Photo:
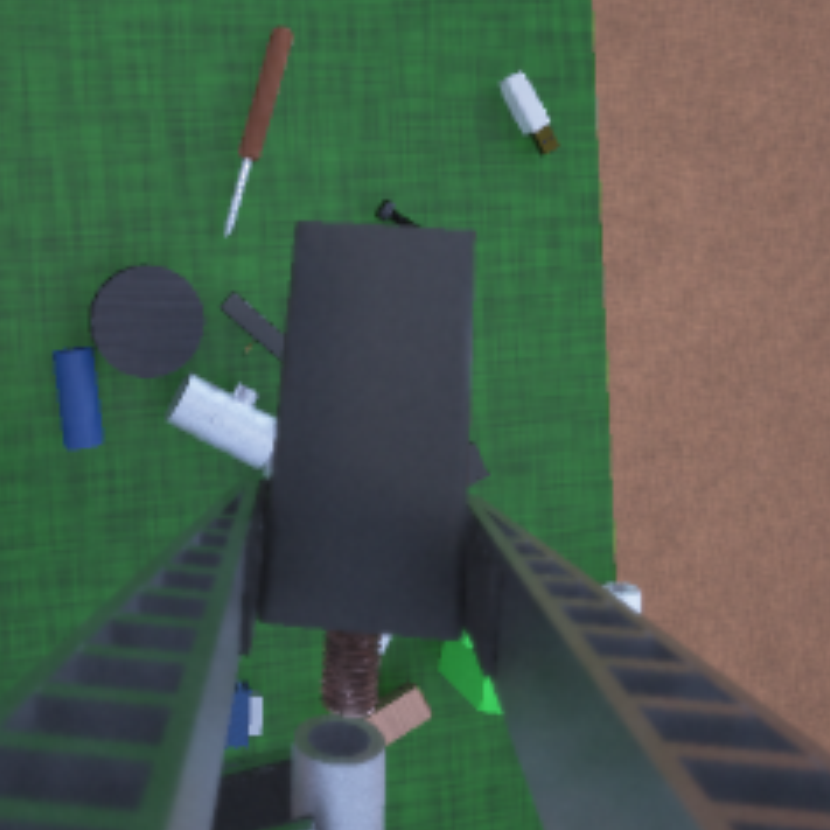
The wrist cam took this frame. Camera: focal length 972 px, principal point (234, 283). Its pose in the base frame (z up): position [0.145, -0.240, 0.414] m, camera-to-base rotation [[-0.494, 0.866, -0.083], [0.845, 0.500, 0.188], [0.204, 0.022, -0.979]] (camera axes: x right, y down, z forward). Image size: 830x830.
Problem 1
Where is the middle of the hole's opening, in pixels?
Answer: (339, 738)
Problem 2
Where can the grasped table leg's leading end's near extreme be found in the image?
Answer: (348, 717)
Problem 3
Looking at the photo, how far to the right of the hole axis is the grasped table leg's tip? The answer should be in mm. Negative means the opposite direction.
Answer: 1.6
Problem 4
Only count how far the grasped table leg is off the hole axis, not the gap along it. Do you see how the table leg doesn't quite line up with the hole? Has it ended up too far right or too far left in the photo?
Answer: It's ended up too far right.
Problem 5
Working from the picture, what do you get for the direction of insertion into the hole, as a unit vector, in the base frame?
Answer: [0.85, 0.52, -0.07]
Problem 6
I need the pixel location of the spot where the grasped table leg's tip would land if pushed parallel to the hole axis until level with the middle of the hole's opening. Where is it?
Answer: (348, 739)
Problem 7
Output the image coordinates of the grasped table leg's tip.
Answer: (348, 704)
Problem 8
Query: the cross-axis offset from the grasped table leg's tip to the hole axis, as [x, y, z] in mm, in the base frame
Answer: [0.7, -1.3, -0.6]
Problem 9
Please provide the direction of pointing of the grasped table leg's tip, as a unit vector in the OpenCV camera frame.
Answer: [-0.06, 1.00, 0.05]
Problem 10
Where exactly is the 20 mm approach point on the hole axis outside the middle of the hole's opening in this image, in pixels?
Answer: (340, 627)
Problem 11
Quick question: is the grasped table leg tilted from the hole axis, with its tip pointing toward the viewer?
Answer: yes
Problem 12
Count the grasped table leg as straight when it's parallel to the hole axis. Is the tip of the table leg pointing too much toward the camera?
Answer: Yes
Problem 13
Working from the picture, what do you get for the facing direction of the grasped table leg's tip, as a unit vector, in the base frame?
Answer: [0.89, 0.46, -0.04]
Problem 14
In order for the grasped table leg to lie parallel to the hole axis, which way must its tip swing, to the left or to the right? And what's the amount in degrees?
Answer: 3° right
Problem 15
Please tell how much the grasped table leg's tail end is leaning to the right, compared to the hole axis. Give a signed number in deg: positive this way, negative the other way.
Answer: 3
